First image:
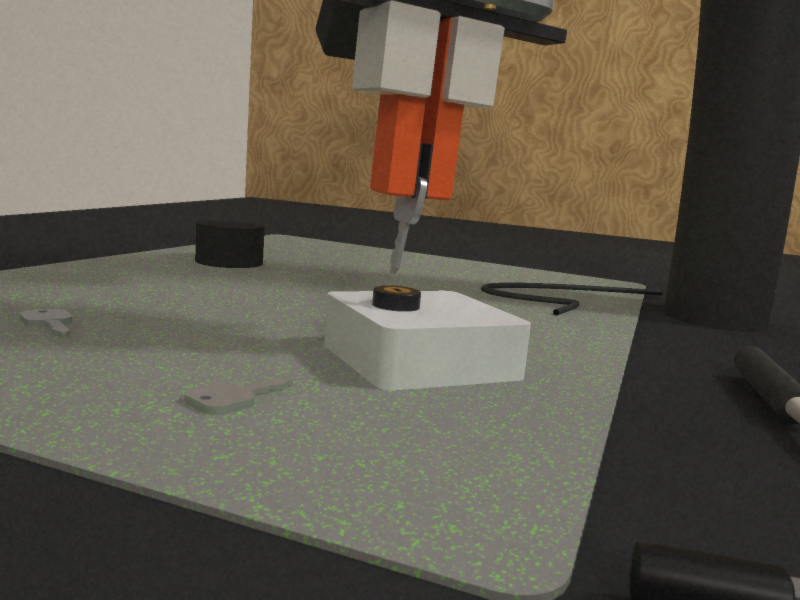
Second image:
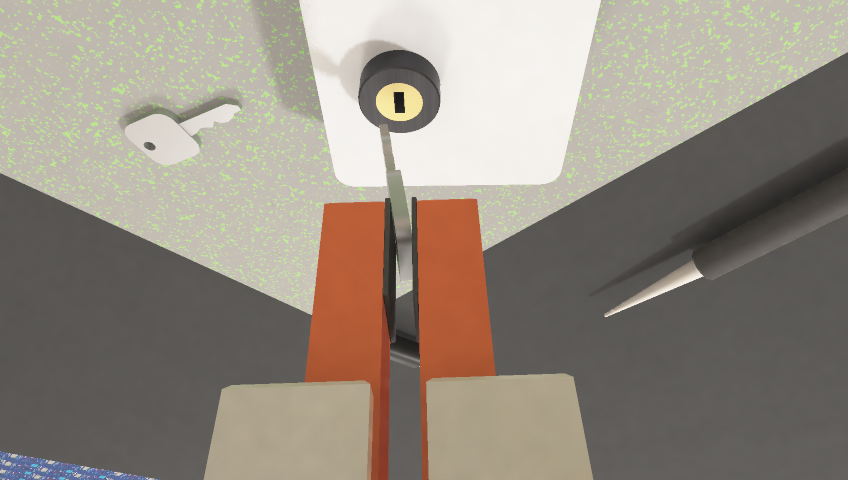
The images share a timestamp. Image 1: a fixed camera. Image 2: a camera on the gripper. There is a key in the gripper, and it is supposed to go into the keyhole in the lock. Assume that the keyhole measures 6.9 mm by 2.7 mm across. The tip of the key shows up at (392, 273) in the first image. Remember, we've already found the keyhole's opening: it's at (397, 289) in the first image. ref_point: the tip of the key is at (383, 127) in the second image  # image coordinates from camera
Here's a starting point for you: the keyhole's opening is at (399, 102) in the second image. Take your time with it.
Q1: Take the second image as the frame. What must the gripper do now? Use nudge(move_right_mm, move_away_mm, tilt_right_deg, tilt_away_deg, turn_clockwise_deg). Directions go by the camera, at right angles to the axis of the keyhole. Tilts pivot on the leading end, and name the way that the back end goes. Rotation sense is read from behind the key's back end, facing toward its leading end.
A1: nudge(3.7, -2.0, -9, 1, 0)
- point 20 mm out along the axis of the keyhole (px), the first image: (401, 245)
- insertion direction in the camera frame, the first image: [-0.09, 0.98, 0.20]
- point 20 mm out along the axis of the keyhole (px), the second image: (396, 155)
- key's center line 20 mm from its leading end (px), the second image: (393, 182)
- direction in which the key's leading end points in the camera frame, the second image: [-0.16, -0.77, 0.61]
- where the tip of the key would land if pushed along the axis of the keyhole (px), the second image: (384, 107)
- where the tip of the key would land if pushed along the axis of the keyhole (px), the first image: (391, 290)
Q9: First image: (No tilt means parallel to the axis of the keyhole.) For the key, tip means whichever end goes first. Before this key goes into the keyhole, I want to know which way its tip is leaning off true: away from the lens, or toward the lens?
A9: Toward the lens
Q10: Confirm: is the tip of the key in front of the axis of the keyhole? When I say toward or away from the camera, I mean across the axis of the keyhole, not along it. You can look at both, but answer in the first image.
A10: yes
